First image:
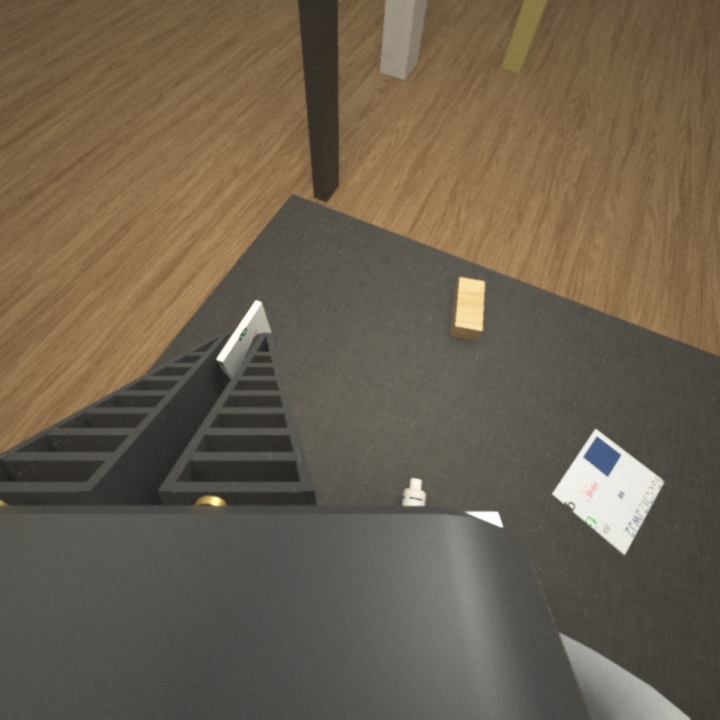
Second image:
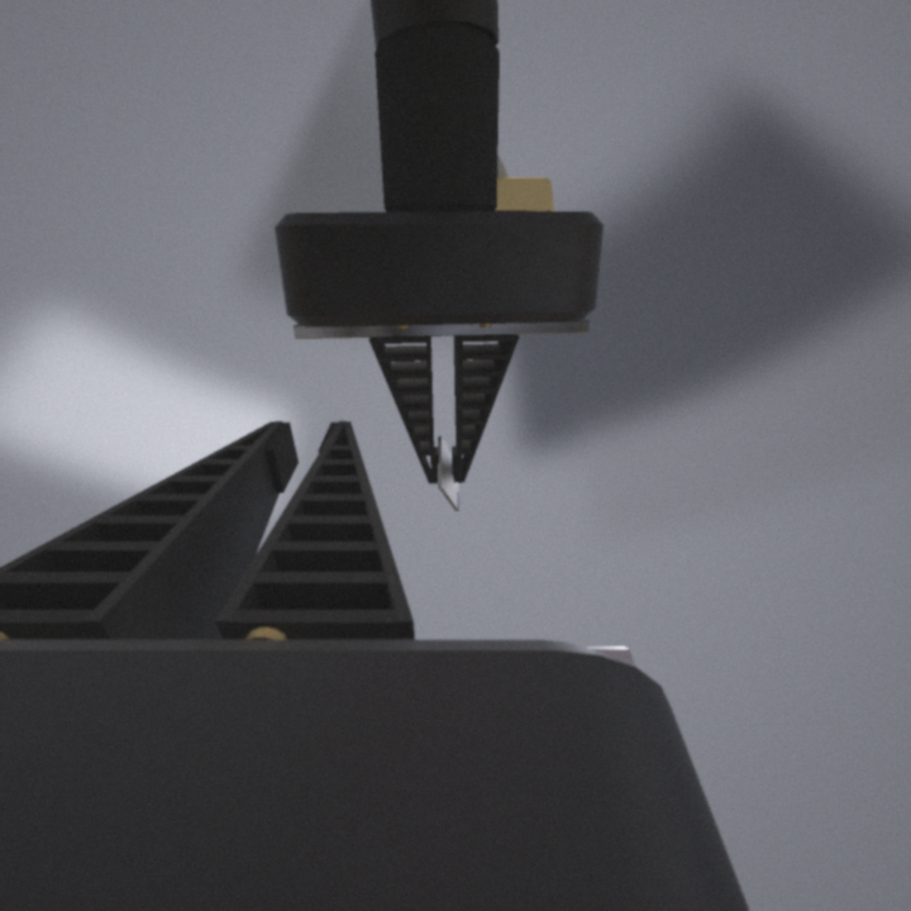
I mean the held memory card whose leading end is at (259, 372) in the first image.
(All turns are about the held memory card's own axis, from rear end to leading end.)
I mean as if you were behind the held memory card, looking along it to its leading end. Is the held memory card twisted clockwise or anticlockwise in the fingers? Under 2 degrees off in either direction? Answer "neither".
clockwise
